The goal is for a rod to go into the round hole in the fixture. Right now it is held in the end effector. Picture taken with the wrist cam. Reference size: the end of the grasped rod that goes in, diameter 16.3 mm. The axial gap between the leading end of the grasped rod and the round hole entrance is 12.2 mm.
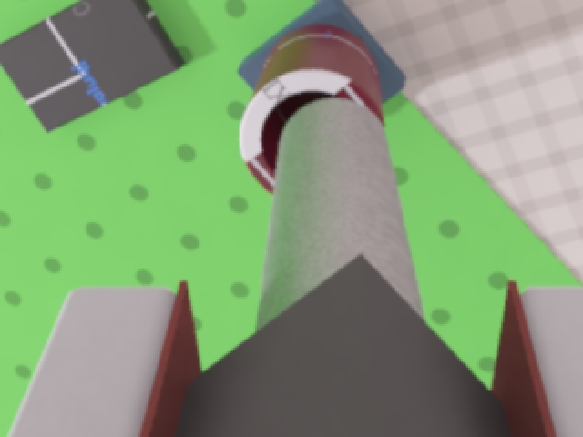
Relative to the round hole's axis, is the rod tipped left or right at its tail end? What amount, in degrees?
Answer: 2 degrees right
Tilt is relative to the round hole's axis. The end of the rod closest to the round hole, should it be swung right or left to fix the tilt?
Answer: It should be swung right.
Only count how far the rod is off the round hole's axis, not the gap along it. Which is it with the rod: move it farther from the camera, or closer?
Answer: Move it farther from the camera, 5 mm.
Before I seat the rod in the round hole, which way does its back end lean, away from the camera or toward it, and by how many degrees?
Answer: Away from the camera, by 2 degrees.
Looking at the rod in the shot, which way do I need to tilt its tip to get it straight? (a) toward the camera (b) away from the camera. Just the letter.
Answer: b
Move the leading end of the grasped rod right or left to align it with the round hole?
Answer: Left
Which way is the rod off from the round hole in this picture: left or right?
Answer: right
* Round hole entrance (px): (313, 140)
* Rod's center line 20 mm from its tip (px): (336, 218)
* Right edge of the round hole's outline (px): (365, 145)
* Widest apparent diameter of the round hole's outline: 106 px
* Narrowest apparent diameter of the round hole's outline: 99 px
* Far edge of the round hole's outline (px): (308, 189)
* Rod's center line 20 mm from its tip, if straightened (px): (330, 211)
